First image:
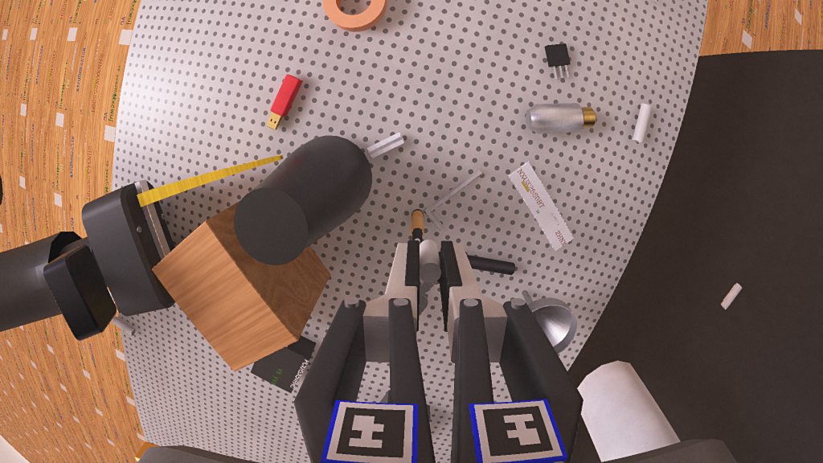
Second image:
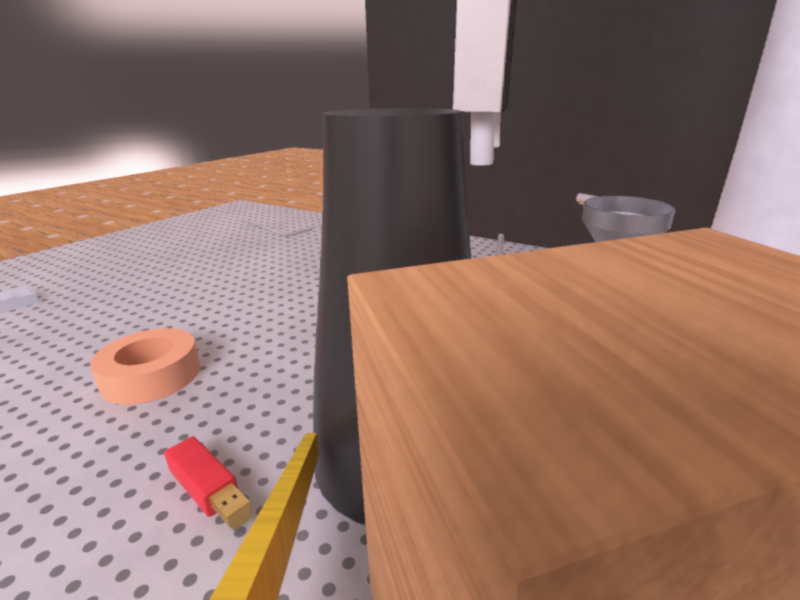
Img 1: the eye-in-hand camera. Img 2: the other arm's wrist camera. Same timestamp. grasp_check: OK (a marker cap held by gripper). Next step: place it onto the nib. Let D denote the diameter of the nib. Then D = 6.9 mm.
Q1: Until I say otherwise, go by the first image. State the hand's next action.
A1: Shift the marker cap 6.0 mm left and 10.4 mm farther from the camera. Then push it straight on.
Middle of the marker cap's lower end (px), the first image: [428, 248]
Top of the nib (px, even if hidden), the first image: [417, 247]
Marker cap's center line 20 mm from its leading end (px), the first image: [429, 262]
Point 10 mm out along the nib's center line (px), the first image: [417, 253]
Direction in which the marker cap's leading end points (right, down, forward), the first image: [0.04, -0.29, 0.96]
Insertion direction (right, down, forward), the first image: [0.04, -0.32, 0.95]
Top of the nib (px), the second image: [500, 234]
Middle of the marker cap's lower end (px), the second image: [481, 163]
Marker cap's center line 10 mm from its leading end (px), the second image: [482, 139]
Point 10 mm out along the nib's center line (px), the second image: [502, 212]
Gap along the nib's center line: 29.2 mm
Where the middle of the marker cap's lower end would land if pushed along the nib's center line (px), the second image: [477, 229]
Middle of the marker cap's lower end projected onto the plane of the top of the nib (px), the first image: [426, 230]
